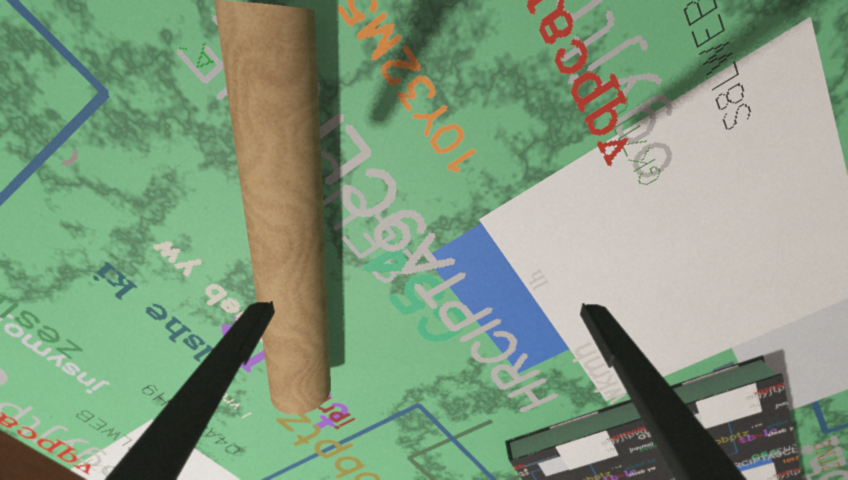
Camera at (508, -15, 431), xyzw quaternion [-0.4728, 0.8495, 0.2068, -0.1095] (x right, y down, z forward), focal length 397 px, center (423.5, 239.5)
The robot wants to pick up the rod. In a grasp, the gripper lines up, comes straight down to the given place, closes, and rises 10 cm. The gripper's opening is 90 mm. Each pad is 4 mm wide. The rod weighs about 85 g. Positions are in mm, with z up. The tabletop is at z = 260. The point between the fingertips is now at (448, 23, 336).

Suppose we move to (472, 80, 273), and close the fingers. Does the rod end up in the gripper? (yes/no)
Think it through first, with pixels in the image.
Open fingertips: (188, 239) and (389, 240)
Their height above the table: 13 mm
Way in: clear.
The fingers overlap it by 18 mm from their tips.
Width at the pads: 31 mm
Once gripped, the pads press on it about 5° from head-on.
Weight: about 85 g
Center of mass: (288, 243), 1 mm horizontally from the middle of where it's gripped
The pads can hold that.
Answer: yes
